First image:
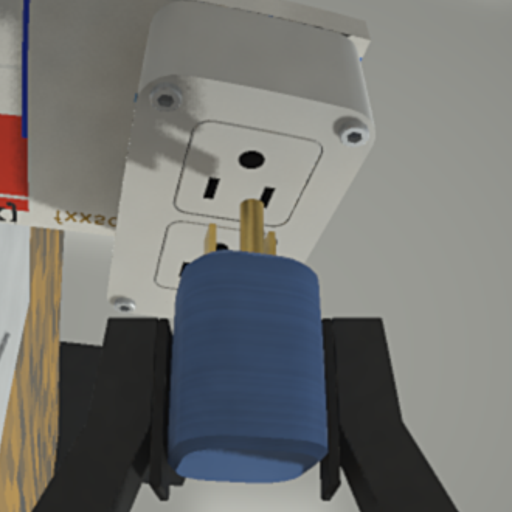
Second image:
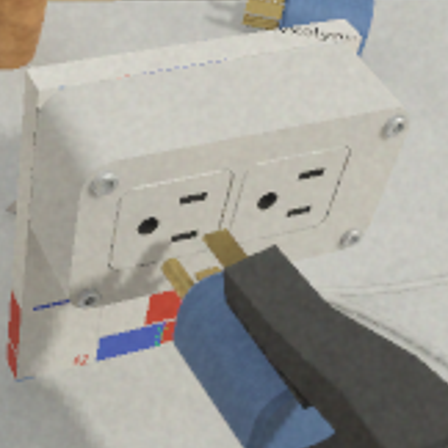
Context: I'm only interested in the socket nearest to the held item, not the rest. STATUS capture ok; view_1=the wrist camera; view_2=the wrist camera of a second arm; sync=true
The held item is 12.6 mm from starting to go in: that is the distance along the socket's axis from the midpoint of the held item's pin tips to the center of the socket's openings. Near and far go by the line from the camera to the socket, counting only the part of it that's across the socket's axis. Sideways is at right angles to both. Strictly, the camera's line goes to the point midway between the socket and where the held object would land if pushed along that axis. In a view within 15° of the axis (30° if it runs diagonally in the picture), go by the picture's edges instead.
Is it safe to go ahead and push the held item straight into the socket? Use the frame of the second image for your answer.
Not yet. Swing the held item's tail end 3° left, pivoting on its tip. Then guide it straight in.
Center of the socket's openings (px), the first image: (244, 178)
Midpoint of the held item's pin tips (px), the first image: (245, 220)
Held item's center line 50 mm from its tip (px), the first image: (245, 457)
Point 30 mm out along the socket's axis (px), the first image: (245, 291)
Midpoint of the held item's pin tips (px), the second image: (190, 257)
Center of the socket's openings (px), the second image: (170, 221)
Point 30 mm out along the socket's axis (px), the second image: (224, 308)
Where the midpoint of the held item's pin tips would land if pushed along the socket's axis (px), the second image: (168, 222)
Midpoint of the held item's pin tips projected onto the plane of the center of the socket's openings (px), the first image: (244, 176)
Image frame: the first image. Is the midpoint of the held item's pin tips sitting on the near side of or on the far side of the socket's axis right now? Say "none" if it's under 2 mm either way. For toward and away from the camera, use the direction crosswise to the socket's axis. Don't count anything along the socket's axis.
none
